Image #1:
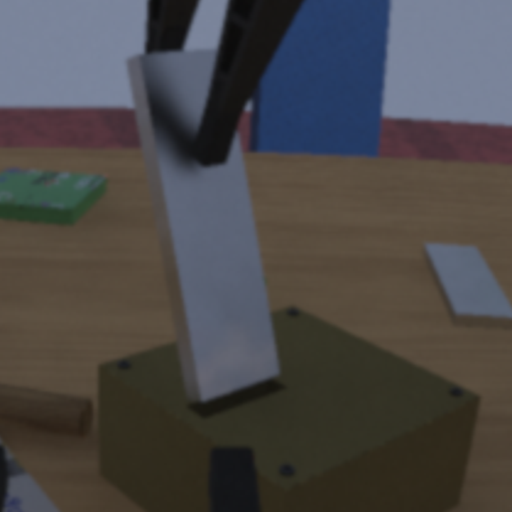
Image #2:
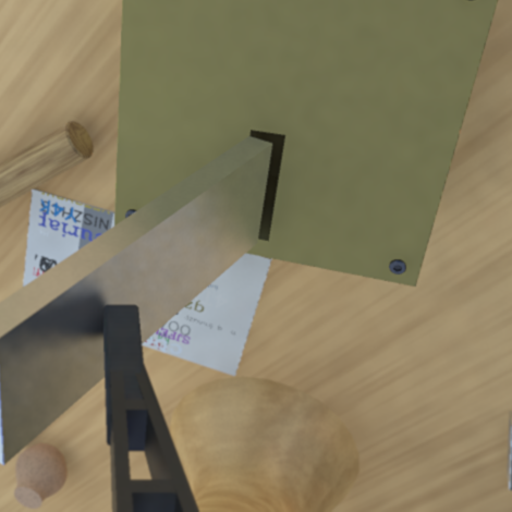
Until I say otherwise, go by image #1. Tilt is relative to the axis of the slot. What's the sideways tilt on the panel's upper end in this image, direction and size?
Left, 13°

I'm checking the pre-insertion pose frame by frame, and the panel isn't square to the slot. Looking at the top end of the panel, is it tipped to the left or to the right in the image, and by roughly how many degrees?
To the left, about 13°

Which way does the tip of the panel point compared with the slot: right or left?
Right

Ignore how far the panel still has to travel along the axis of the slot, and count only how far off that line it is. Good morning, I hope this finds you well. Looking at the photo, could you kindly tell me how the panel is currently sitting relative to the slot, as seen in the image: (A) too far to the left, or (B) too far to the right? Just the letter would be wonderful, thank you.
A

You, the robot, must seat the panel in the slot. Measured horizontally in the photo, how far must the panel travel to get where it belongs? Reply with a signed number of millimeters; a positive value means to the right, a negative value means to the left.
+1 mm

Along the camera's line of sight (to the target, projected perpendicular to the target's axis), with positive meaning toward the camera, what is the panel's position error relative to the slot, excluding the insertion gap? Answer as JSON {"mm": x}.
{"mm": -1}

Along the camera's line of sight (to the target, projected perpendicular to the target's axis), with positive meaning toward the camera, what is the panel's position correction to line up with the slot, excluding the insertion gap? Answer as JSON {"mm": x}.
{"mm": 1}

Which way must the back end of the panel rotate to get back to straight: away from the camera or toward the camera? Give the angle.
Toward the camera, 15°
